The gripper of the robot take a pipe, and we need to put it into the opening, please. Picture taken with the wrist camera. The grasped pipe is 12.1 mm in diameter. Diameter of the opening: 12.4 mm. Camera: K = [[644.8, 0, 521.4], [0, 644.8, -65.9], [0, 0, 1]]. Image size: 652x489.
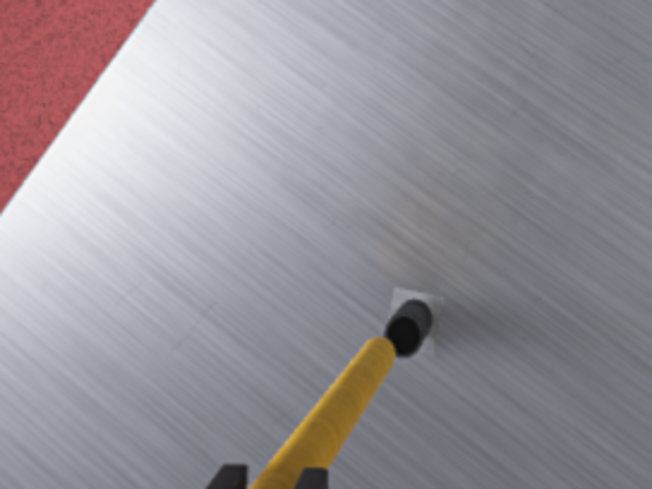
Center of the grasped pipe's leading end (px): (378, 356)
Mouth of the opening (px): (403, 335)
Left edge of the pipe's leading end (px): (361, 356)
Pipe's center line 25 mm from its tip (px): (358, 384)
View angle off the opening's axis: 19°
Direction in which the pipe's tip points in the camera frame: [0.03, 0.28, 0.96]
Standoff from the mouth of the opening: 11 mm
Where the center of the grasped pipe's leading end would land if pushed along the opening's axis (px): (385, 345)
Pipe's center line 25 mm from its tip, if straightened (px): (358, 384)
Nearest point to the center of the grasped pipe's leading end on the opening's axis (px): (397, 345)
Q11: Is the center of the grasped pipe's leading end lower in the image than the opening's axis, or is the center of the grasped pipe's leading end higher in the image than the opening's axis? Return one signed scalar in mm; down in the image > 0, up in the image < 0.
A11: 3
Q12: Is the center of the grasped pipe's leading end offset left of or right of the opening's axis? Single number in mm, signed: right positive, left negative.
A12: -7
